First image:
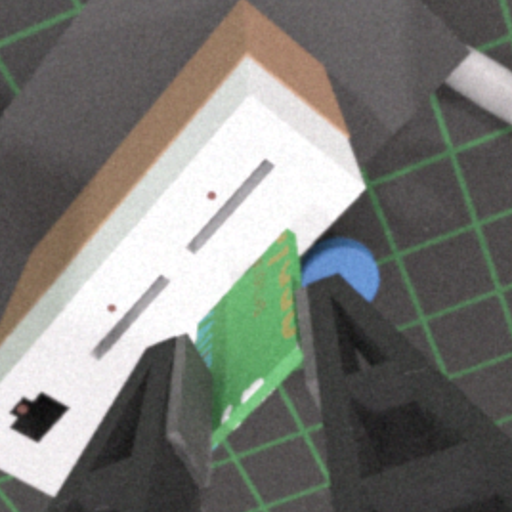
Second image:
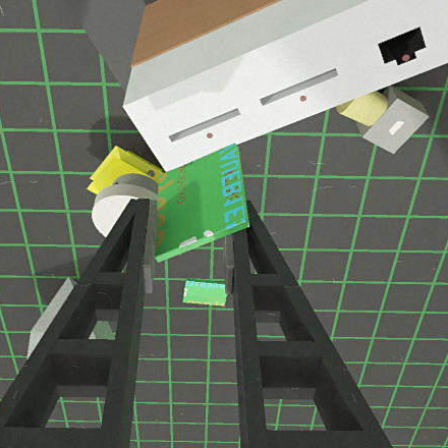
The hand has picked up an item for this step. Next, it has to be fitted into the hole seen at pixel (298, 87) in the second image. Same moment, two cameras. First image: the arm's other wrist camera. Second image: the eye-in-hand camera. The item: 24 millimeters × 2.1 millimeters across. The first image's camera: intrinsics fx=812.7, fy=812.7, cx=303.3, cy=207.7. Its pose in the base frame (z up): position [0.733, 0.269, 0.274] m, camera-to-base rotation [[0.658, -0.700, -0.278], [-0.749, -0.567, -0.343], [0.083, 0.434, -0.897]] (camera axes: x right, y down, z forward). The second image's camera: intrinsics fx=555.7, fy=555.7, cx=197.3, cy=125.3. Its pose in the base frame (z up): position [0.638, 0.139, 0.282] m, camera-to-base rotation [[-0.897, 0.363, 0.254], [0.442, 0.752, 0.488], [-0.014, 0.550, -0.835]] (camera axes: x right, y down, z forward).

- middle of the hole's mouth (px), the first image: (129, 318)
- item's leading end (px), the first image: (245, 279)
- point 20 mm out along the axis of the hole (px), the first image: (117, 380)
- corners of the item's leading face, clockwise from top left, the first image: (286, 226), (296, 233), (206, 329), (196, 322)
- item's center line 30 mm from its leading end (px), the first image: (244, 399)
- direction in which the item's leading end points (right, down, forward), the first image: [-0.06, -0.46, 0.89]
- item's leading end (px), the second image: (198, 161)
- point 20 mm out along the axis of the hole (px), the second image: (308, 123)
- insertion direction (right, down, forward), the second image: [0.01, -0.55, 0.83]
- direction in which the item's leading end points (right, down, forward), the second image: [-0.02, -0.53, 0.84]
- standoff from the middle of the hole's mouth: 23.0 mm
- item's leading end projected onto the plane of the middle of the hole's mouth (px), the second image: (199, 117)
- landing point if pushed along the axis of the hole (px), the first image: (243, 217)

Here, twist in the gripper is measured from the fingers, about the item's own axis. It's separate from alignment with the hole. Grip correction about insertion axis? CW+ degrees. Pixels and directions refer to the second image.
+27.9°

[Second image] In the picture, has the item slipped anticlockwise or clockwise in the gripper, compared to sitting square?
anticlockwise

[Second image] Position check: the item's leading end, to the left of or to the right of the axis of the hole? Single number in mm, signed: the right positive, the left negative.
-31.4

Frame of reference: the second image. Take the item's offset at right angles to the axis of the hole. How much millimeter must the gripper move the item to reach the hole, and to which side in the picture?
31.4 mm to the right

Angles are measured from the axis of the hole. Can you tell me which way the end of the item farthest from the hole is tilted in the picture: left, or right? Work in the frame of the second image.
Right

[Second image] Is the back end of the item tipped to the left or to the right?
right

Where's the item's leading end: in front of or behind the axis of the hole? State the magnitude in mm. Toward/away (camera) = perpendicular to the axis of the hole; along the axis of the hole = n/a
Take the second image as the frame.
behind, 6.4 mm

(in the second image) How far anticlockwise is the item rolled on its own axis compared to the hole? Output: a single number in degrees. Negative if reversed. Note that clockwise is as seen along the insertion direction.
1.3
